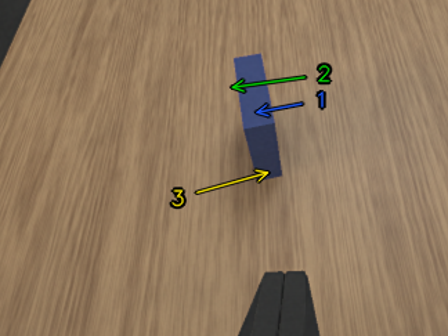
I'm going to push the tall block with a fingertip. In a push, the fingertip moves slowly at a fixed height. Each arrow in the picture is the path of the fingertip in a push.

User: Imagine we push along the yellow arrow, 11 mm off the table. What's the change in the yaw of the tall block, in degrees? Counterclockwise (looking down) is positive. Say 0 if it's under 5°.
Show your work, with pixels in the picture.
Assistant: The push goes from [196, 192] to [267, 172].
In the picture, it goes mostly right.
The center of mass is at [259, 120]. Projected to the push's height, it's at [263, 139].
The push's line passes below the center of mass.
Pushing right, below the center of mass, turns it counterclockwise.
Answer: 22
